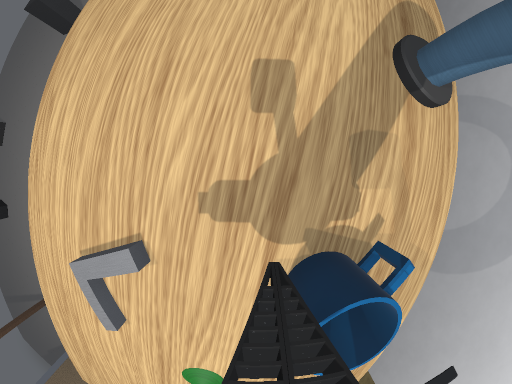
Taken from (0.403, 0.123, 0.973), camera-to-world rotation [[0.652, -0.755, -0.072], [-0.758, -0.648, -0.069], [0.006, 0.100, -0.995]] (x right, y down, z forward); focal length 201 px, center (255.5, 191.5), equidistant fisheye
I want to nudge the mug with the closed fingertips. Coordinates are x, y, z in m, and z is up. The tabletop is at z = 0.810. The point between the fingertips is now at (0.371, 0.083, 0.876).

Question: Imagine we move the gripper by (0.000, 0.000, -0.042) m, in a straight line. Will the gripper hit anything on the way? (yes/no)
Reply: no

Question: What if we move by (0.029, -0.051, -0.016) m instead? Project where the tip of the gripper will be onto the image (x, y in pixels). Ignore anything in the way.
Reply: (354, 266)
